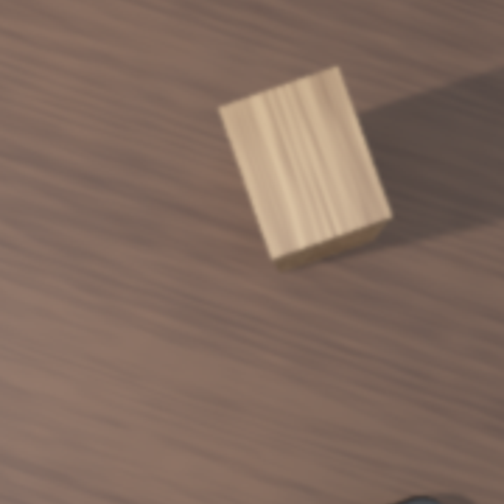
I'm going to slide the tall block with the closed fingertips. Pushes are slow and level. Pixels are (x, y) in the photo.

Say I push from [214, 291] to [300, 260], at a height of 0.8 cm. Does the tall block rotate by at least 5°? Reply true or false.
true
